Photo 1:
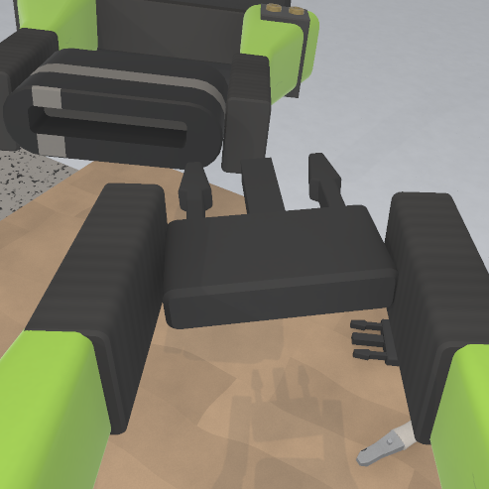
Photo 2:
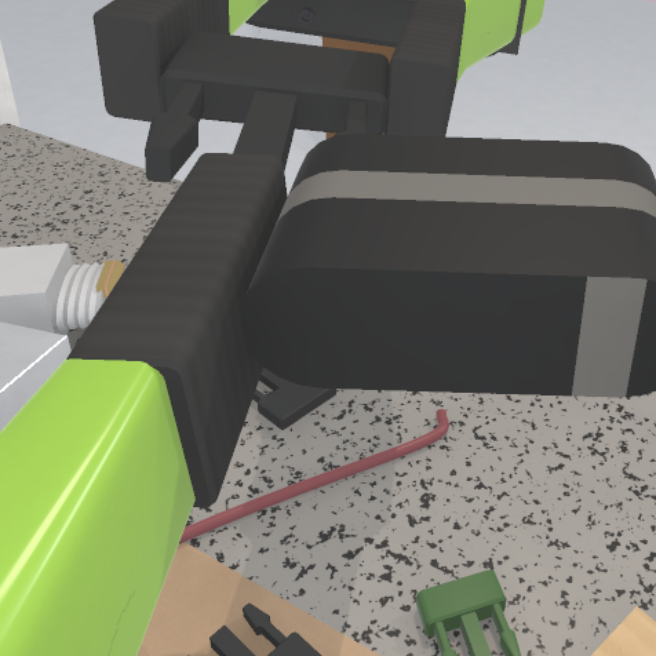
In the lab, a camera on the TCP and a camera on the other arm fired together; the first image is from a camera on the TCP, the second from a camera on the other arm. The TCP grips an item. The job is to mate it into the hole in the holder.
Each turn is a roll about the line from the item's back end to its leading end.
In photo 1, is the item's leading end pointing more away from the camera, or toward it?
away
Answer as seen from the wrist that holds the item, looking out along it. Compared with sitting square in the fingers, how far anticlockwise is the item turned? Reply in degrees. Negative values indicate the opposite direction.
2
